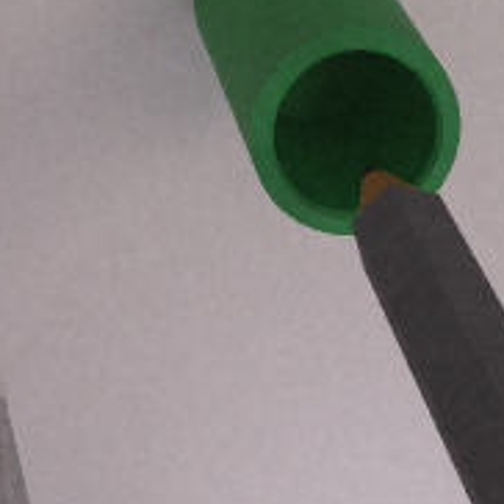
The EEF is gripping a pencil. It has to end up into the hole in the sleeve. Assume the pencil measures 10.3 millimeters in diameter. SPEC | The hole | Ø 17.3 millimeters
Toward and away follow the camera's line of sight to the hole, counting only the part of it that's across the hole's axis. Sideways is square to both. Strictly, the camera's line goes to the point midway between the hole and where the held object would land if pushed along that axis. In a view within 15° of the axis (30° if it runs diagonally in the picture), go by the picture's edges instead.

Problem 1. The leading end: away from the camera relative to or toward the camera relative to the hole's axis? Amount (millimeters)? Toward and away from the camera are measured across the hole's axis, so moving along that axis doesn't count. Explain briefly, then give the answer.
Leading end at [369, 169], hole at [357, 136]
Gap along the axis ≈ 3.1 mm
Pushed straight in, it lands at [362, 155]
Its miss has a component of 18.6 px away from the camera
Scale that way ≈ 9.05 px/mm
Offset = 18.6 / 9.05 = 2.1 mm
=> away, 2.1 mm

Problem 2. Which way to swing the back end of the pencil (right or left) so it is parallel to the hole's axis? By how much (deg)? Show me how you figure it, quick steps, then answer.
Leading end at [369, 169]
30 mm back along its center line: [448, 324]
If it were straight, that would be at [450, 324]
The difference has a component of 1.8 px left
At about 11.24 px/mm, that's 1.8 / 11.24 = 0.2 mm
Its back end leans asin(0.2 / 30) = 0° that way
=> 0 deg

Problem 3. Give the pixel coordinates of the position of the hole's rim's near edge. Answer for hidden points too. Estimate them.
[319, 63]
